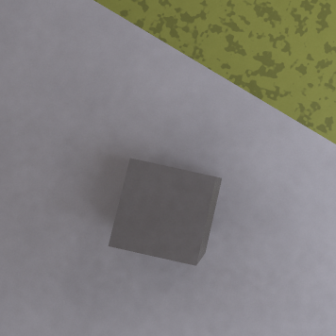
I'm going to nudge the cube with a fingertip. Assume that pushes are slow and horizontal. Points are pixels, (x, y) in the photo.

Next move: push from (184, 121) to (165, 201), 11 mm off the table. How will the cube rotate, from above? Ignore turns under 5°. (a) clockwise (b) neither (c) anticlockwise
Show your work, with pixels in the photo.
In the photo, it goes mostly down.
The center of mass is at (170, 209). Projected to the push's height, it's at (174, 207).
The push's line passes left of the center of mass.
Pushing down, left of the center of mass, turns it counterclockwise.
Answer: c
